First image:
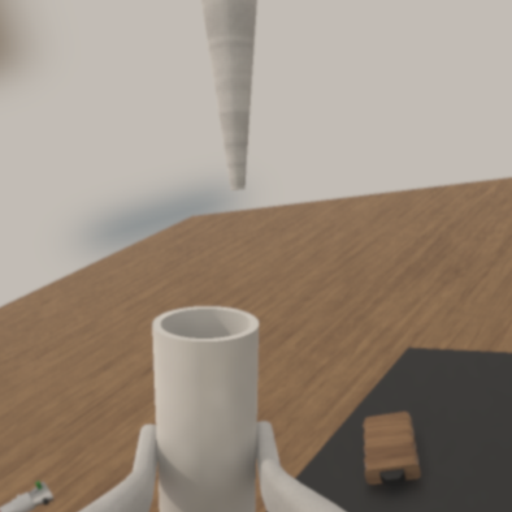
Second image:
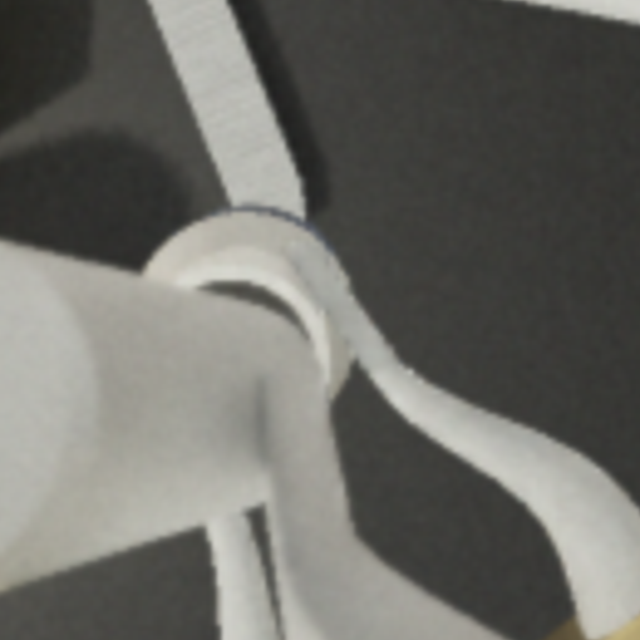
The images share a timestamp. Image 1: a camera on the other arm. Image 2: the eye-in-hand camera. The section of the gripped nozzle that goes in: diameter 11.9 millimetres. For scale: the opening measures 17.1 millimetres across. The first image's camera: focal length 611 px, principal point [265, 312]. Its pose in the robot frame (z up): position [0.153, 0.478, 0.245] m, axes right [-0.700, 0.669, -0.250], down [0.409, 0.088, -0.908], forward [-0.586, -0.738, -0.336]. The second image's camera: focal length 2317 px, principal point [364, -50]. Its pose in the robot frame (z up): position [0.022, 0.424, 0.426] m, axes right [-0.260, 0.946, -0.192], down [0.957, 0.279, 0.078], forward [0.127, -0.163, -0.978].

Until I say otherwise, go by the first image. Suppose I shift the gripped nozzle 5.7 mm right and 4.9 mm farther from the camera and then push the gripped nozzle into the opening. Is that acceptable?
No. That move goes the wrong way. Tilt the gripped nozzle's tail end 2.9 deg right and 8.7 deg closer to the camera, pivoting on its tip. Shift the gripped nozzle 5.7 mm left and 4.9 mm farther from the camera. Then guide it straight in.
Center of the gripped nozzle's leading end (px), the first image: [237, 189]
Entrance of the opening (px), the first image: [206, 322]
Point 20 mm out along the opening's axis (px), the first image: [205, 216]
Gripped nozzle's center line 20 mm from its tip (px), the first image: [232, 64]
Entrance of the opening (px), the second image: [229, 366]
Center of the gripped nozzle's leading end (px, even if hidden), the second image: [305, 401]
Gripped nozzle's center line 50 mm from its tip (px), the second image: [211, 405]
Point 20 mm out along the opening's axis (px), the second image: [222, 385]
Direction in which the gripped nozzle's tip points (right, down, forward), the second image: [0.10, 0.19, 0.98]
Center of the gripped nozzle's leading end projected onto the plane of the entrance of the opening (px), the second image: [305, 375]
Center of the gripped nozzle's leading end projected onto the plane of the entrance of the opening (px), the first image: [236, 331]

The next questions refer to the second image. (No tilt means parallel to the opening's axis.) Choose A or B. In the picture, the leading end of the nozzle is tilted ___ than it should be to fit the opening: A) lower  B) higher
A
